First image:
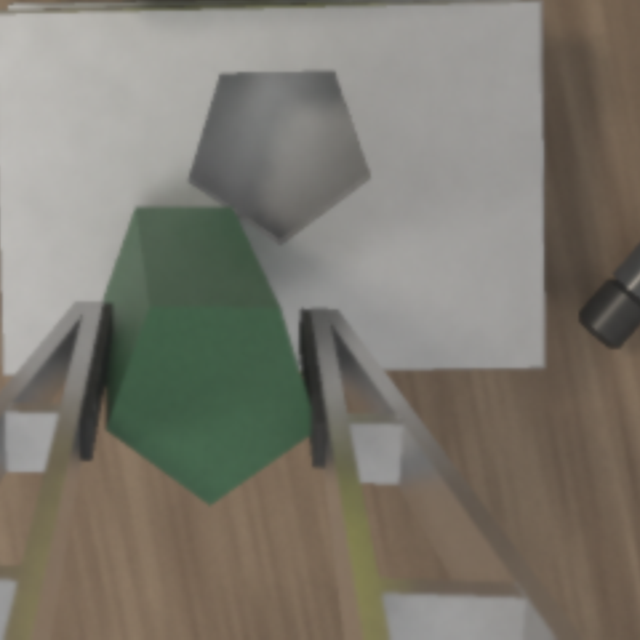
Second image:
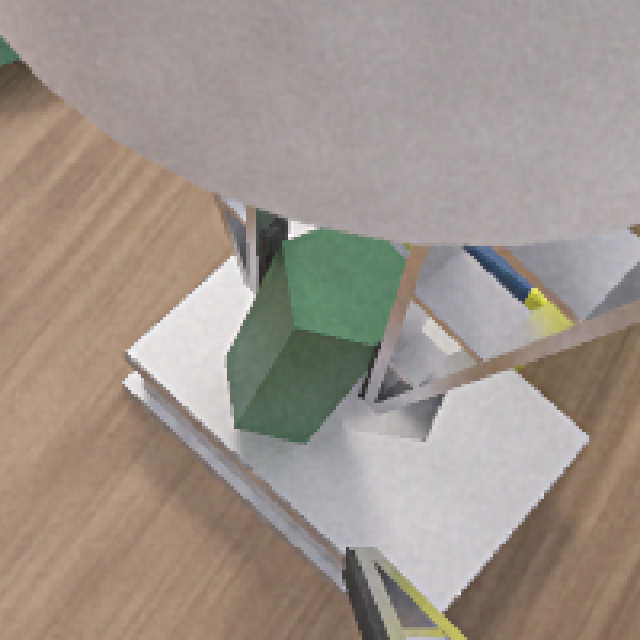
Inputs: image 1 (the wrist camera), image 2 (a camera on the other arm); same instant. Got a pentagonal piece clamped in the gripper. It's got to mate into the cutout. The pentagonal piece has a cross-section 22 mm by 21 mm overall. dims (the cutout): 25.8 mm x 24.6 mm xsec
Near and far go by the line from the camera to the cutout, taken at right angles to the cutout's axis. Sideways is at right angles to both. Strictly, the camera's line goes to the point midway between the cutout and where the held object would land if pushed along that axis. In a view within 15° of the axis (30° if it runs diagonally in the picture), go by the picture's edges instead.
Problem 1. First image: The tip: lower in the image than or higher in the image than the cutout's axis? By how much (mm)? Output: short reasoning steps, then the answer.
Tip at (182, 272), cutout at (278, 150)
Gap along the axis ≈ 1.1 mm
Pushed straight in, it lands at (182, 270)
Its miss has a component of 121.4 px down in the image
Scale that way ≈ 7.05 px/mm
Offset = 121.4 / 7.05 = 17.2 mm
=> lower, 17.2 mm
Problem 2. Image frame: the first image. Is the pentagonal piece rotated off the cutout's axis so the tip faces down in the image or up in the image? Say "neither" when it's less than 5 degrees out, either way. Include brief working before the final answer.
Tip at (182, 272)
50 mm back along its center line: (211, 391)
If it were straight, that would be at (167, 393)
The difference has a component of 2.1 px up in the image
At about 9.38 px/mm, that's 2.1 / 9.38 = 0.2 mm
Its tail end leans asin(0.2 / 50) = 0° that way
=> neither
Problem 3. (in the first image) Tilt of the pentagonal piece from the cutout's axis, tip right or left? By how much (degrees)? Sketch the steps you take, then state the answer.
Tip at (182, 272)
50 mm back along its center line: (211, 391)
If it were straight, that would be at (167, 393)
The difference has a component of 44.3 px right
At about 9.55 px/mm, that's 44.3 / 9.55 = 4.6 mm
Its tail end leans asin(4.6 / 50) = 5° that way, so its tip points left
=> left, 5 degrees
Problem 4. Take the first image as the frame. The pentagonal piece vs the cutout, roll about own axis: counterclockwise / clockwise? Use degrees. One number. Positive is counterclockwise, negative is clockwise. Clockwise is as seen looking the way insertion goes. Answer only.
-3
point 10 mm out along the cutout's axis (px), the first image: (281, 162)
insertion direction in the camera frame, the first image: [0.03, -0.06, 1.00]
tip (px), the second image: (278, 389)
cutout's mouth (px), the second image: (389, 381)
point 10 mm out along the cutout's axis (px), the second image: (401, 361)
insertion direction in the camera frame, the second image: [-0.02, 0.45, 0.89]
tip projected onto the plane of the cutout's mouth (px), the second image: (277, 391)
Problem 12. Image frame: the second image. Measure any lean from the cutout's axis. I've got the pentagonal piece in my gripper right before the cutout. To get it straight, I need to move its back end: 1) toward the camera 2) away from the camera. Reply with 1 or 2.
2
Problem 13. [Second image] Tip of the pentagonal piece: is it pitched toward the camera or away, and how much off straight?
Away, 2°
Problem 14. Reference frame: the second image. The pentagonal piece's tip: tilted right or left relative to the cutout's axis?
left
